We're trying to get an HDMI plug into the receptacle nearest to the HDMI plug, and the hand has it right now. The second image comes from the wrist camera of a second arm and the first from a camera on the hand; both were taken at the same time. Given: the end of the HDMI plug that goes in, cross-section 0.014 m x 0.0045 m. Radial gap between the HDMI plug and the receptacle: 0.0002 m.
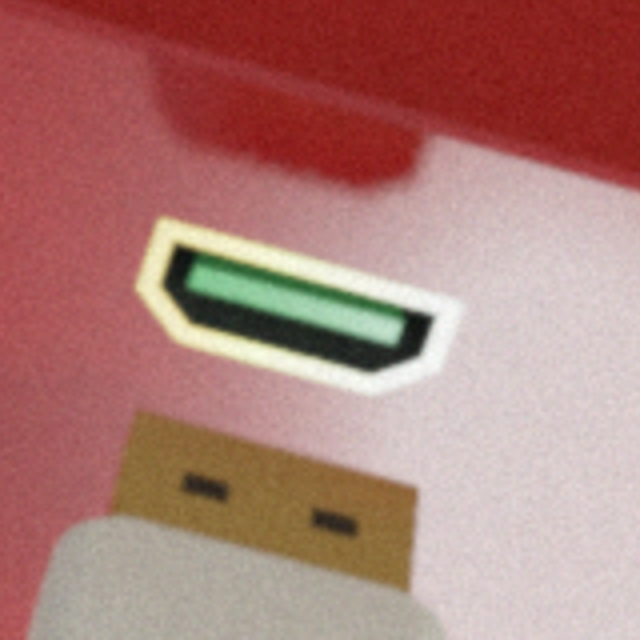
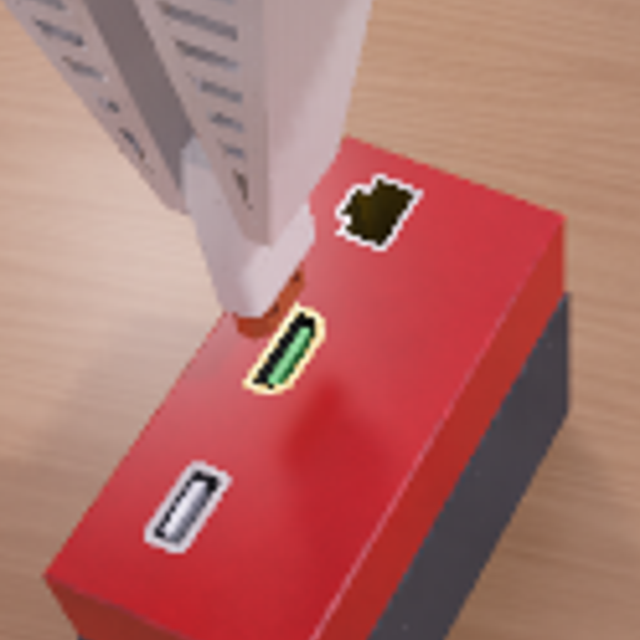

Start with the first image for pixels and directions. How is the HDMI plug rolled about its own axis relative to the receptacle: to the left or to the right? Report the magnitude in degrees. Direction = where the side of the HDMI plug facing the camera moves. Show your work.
Across its leading end, its midline runs from [125, 442] to [407, 519]
Matched to the receptacle, that would run from [125, 442] to [407, 519]
So it's rolled about 0°
Answer: 0 deg
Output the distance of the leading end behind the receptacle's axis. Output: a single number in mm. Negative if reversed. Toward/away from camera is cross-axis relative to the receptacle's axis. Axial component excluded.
0.0
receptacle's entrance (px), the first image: [294, 314]
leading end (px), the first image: [267, 480]
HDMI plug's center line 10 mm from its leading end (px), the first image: [241, 633]
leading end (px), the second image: [276, 304]
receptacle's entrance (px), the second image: [289, 352]
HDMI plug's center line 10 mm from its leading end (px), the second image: [266, 265]
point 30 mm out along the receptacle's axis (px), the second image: [258, 234]
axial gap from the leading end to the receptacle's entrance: 12.9 mm
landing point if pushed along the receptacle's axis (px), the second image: [289, 352]
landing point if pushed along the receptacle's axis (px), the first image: [293, 314]
